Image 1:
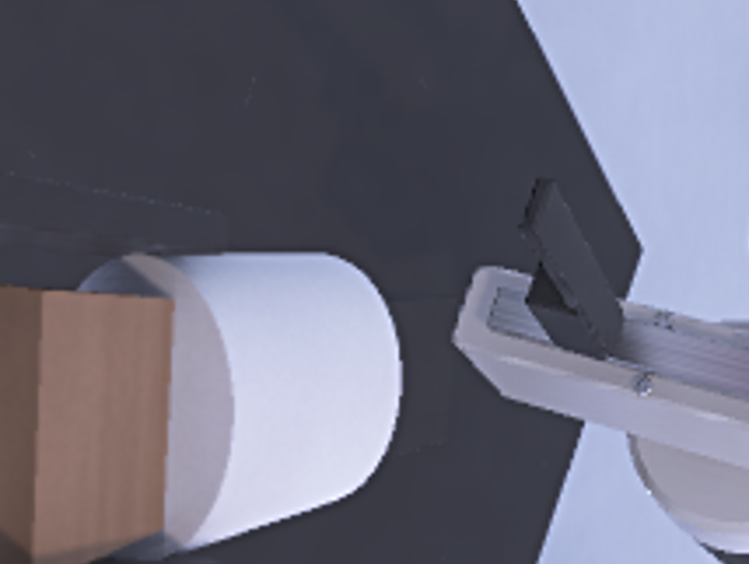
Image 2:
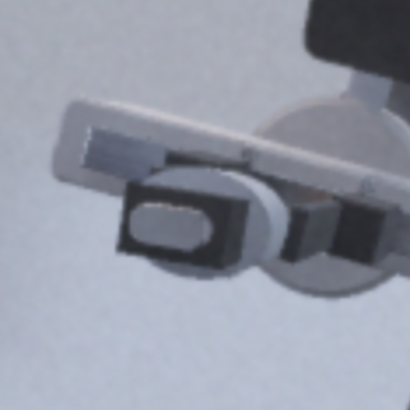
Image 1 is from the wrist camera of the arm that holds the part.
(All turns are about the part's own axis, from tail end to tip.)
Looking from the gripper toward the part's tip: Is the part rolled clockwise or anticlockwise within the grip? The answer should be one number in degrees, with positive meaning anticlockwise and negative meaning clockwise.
-6
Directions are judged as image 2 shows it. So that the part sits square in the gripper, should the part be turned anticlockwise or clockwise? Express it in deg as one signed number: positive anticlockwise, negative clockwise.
-6
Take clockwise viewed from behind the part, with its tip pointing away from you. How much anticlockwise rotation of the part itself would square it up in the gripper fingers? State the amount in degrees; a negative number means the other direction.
6
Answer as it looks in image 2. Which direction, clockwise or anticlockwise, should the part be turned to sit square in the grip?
Clockwise
